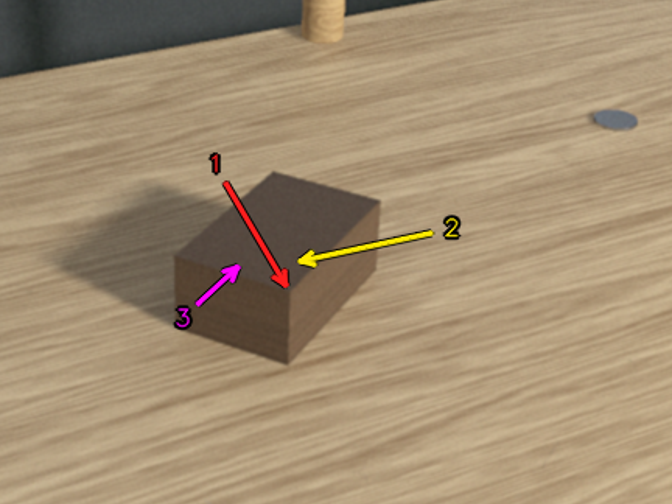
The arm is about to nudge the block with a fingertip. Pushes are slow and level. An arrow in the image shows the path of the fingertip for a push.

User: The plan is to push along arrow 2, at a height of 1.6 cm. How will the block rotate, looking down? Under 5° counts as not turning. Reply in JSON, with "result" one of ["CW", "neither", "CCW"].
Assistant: {"result": "CCW"}
